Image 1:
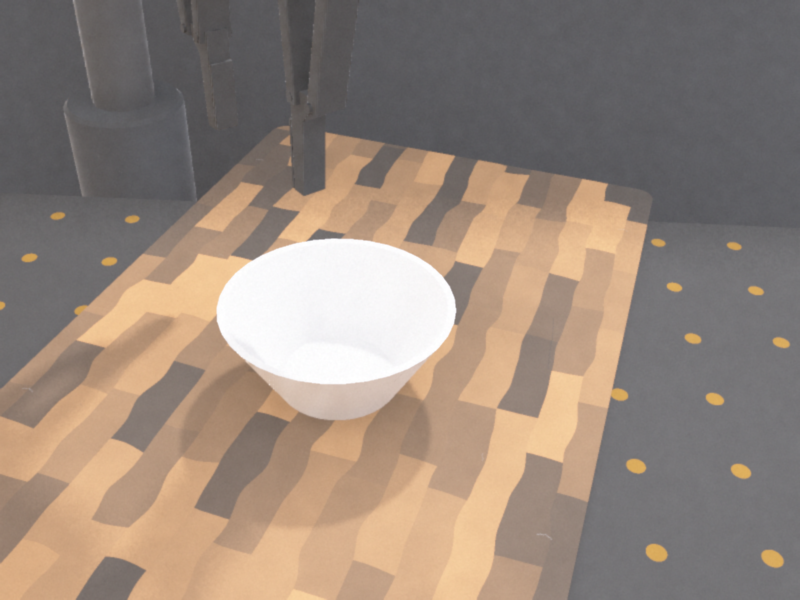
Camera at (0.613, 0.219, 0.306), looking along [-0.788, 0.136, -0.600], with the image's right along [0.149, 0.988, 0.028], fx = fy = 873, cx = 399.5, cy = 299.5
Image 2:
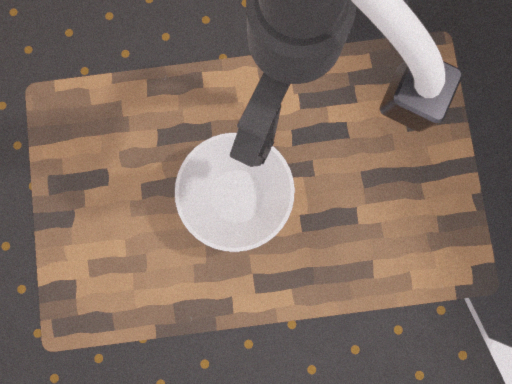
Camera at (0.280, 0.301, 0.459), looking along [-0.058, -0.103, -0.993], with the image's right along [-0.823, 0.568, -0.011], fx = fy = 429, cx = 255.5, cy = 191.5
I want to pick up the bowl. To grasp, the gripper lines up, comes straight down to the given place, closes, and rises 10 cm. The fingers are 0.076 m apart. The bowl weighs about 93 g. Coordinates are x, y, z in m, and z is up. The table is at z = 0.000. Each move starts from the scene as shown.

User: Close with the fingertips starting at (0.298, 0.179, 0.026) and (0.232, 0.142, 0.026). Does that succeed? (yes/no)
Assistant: no

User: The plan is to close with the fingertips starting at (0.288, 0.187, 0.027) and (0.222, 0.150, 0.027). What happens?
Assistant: A finger hits the bowl on the way in.
